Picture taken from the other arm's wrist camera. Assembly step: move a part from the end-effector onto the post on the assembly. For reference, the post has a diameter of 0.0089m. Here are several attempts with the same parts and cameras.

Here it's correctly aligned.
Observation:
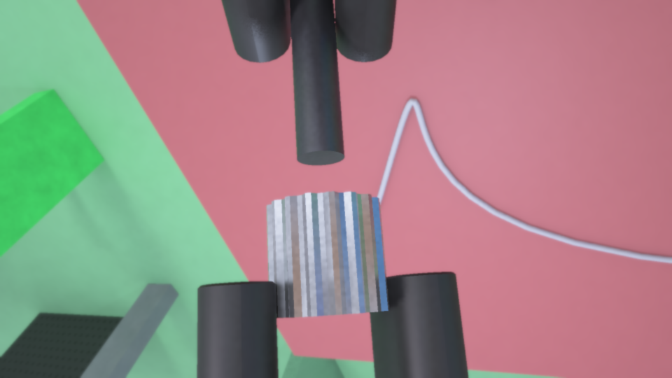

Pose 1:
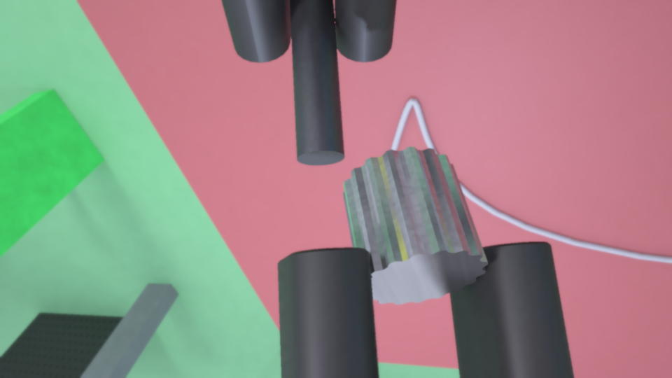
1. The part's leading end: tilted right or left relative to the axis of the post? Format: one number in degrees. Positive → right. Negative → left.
-6
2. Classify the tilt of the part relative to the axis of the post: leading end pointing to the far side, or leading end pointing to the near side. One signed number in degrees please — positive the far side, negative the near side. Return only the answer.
20
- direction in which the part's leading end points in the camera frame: [-0.14, -0.82, 0.56]
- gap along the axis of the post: 5.7 mm

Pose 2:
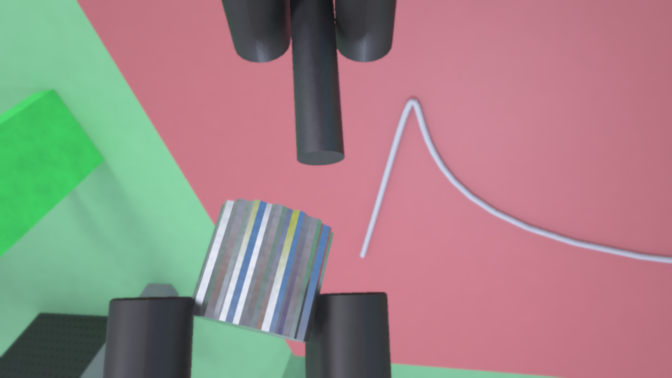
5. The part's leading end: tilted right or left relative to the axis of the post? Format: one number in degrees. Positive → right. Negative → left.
16
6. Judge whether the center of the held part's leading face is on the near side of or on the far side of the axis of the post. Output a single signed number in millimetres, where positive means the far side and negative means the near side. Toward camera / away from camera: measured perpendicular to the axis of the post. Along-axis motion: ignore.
0.8
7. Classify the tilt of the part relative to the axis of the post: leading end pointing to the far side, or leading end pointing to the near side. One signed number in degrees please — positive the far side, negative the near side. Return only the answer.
6
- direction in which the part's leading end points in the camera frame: [0.21, -0.91, 0.35]
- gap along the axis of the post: 11.2 mm

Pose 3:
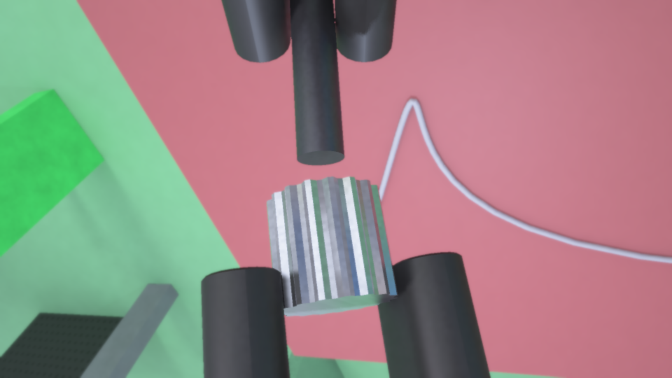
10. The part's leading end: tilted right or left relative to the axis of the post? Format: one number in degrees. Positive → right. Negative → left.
-4
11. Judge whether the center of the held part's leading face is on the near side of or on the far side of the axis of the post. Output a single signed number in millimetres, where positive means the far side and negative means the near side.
-0.1
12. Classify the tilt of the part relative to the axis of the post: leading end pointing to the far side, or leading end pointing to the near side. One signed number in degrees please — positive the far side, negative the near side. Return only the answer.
7
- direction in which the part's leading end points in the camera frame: [-0.14, -0.93, 0.36]
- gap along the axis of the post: 7.7 mm
